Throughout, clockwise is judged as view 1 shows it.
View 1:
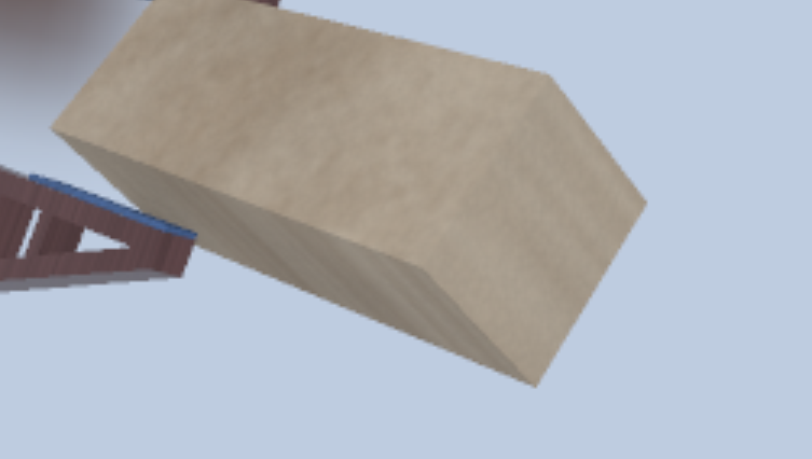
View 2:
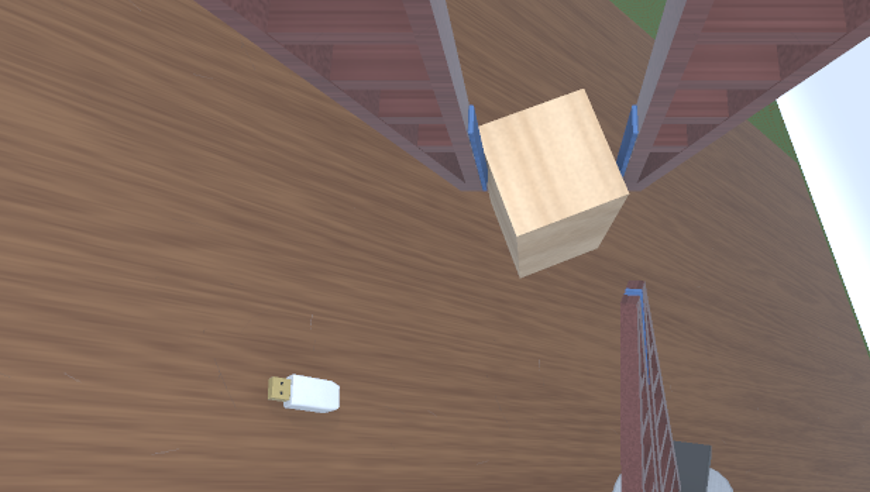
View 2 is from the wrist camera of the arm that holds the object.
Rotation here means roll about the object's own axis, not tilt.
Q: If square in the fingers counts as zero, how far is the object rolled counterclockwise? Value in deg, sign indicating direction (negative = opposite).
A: -21
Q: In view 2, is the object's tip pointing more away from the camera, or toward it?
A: Away
